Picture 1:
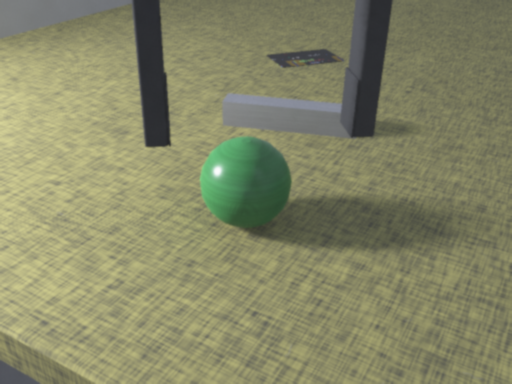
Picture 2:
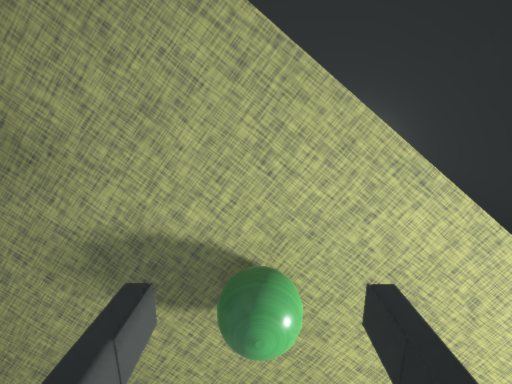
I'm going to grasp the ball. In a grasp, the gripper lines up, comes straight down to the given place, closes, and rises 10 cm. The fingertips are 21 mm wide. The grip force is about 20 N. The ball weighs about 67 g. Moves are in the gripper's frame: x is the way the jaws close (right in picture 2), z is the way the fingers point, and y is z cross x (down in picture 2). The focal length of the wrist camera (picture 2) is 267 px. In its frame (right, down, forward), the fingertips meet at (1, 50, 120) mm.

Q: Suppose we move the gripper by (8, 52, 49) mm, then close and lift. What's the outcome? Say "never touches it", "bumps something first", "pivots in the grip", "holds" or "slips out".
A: holds
